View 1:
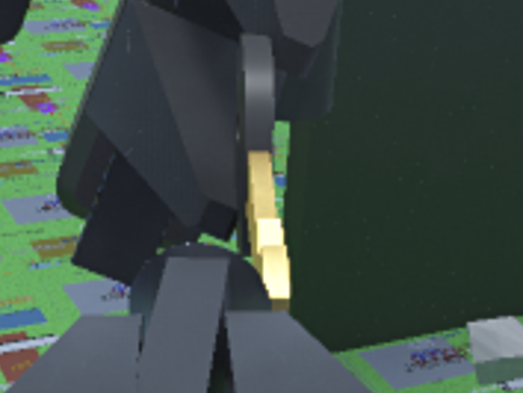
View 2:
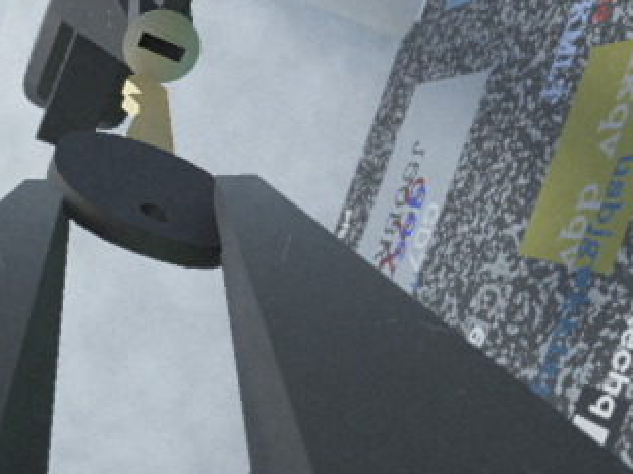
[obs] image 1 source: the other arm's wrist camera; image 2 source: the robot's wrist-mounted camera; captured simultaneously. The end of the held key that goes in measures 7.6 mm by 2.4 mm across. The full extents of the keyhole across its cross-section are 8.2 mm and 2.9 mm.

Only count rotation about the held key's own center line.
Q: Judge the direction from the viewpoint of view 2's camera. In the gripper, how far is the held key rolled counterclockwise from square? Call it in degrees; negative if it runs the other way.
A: -23
